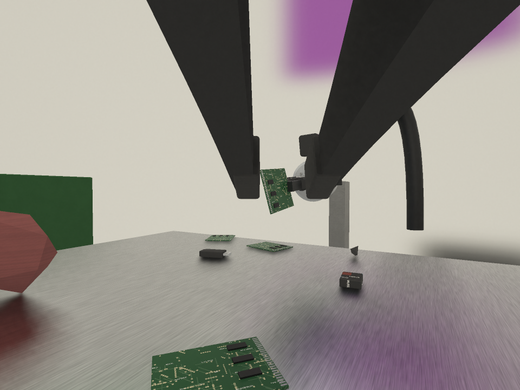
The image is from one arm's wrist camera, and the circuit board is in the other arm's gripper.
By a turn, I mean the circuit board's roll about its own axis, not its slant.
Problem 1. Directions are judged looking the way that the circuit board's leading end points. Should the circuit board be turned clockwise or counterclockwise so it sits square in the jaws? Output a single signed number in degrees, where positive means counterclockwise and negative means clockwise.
9.9

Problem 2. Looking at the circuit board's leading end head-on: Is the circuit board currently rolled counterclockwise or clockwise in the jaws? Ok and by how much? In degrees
counterclockwise, 9.9°

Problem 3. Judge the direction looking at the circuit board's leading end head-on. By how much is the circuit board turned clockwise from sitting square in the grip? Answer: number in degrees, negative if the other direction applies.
-9.9

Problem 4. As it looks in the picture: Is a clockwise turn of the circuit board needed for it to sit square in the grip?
yes
